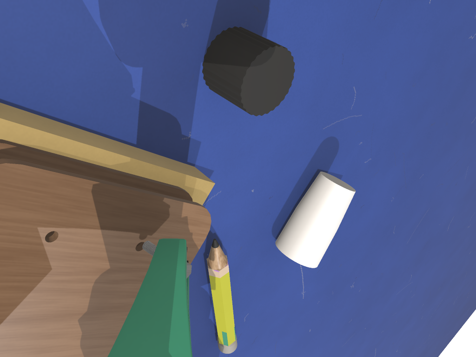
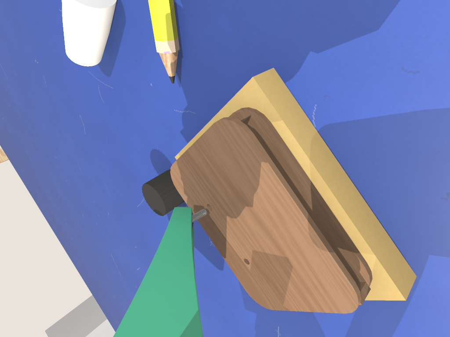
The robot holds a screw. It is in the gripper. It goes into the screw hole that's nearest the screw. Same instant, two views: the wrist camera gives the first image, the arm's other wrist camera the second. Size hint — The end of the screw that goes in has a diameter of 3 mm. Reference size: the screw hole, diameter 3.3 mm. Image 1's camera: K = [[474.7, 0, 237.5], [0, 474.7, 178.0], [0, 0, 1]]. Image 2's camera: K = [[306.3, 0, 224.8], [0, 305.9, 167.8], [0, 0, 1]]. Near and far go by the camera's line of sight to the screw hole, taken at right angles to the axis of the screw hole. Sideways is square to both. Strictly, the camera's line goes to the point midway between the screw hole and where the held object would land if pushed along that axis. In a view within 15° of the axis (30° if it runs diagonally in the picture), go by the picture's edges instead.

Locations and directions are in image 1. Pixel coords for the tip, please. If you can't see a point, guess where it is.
[146, 244]
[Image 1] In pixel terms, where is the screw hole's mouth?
[140, 246]
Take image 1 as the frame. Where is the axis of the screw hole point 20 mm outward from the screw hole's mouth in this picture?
[179, 289]
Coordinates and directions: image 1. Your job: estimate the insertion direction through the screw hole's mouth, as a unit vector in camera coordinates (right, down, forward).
[-0.64, -0.49, 0.59]
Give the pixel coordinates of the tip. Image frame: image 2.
[205, 211]
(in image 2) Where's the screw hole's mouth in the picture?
[209, 207]
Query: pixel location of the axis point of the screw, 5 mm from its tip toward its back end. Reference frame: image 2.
[195, 216]
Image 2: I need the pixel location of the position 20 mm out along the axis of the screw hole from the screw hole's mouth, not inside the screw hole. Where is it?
[175, 233]
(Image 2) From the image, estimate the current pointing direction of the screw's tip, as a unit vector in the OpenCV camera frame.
[0.78, -0.38, 0.49]
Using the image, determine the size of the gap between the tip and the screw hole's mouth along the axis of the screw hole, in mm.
2.0 mm
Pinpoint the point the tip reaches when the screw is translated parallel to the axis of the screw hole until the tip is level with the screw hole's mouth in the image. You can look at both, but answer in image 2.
[208, 209]
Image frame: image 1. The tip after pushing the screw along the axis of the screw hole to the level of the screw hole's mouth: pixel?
[142, 240]
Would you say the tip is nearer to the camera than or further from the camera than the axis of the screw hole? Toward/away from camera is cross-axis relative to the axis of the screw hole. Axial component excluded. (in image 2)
Further
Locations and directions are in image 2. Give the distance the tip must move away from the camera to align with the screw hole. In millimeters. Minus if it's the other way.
-1.9
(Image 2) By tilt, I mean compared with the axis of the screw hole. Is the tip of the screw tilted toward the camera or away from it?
toward
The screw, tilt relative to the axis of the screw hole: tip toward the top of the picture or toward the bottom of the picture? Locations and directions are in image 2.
Down
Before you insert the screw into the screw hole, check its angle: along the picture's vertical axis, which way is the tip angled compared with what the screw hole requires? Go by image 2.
Down
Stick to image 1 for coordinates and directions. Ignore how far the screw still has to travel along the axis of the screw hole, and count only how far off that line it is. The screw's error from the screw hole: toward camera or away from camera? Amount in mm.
Toward camera, 1.3 mm.
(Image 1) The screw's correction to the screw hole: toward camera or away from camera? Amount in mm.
Away from camera, 1.3 mm.
